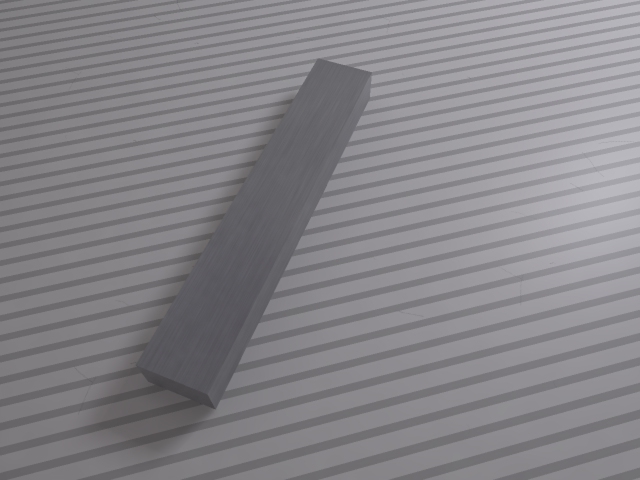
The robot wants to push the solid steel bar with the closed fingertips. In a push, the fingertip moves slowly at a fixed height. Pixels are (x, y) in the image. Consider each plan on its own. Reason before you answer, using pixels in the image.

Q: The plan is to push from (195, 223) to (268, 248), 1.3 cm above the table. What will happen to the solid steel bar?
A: Center of mass: (274, 206)
Looking along the push, its line passes 2.8 cm right of the center of mass.
Pushing on the right turns it counterclockwise.
Answer: It slides, and turns counterclockwise by about 15° (seen from above).

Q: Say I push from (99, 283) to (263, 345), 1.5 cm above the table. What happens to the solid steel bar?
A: Center of mass: (274, 206)
Looking along the push, its line passes 8.2 cm right of the center of mass.
Pushing on the right turns it counterclockwise.
Answer: It slides, and turns counterclockwise by about 20° (seen from above).

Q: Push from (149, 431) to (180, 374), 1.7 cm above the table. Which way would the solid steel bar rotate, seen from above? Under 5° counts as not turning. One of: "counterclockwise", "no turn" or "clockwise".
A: Center of mass: (274, 206)
Looking along the push, its line passes 0.1 cm right of the center of mass.
That leaves almost no lever to turn it.
Answer: no turn

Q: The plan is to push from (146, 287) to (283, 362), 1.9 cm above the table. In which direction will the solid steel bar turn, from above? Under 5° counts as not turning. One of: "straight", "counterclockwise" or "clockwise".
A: Center of mass: (274, 206)
Looking along the push, its line passes 8.1 cm right of the center of mass.
Pushing on the right turns it counterclockwise.
Answer: counterclockwise

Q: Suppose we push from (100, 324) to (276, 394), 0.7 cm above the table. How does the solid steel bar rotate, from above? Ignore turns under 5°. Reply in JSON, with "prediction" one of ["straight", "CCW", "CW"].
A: Center of mass: (274, 206)
Looking along the push, its line passes 10.1 cm right of the center of mass.
Pushing on the right turns it counterclockwise.
Answer: {"prediction": "CCW"}

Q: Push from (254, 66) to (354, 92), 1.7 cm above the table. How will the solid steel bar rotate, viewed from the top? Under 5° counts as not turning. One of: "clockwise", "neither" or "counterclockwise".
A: Center of mass: (274, 206)
Looking along the push, its line passes 10.1 cm left of the center of mass.
Pushing on the left turns it clockwise.
Answer: clockwise
